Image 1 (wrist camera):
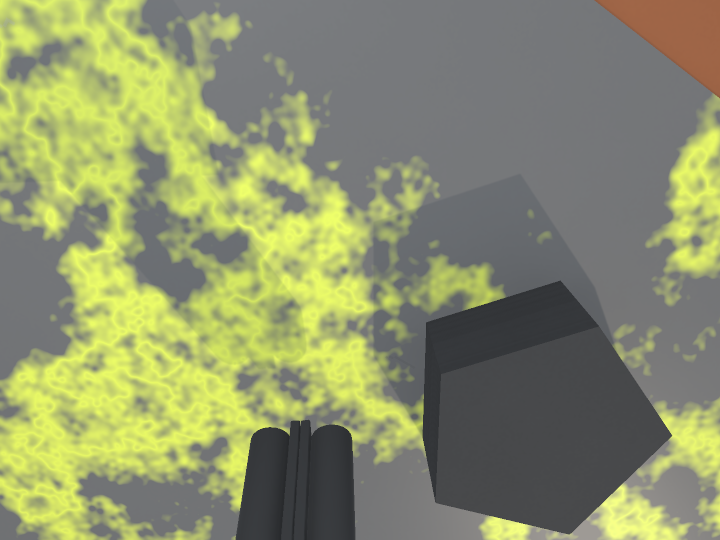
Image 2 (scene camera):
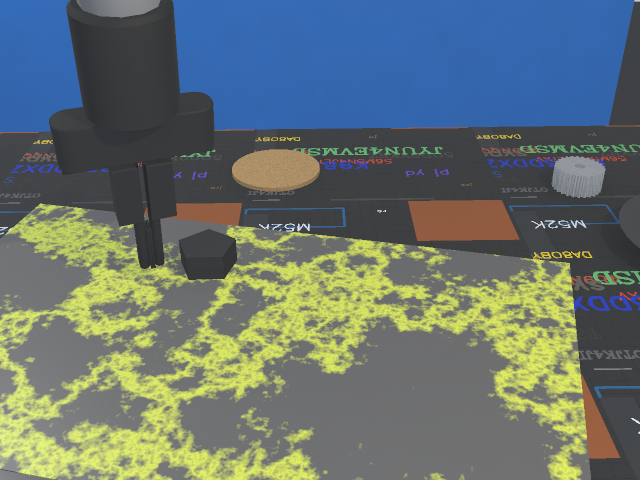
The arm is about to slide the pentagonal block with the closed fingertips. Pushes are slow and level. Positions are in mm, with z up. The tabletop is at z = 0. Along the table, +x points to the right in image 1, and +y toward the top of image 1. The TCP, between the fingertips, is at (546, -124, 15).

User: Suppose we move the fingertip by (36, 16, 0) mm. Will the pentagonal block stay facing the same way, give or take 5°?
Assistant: No
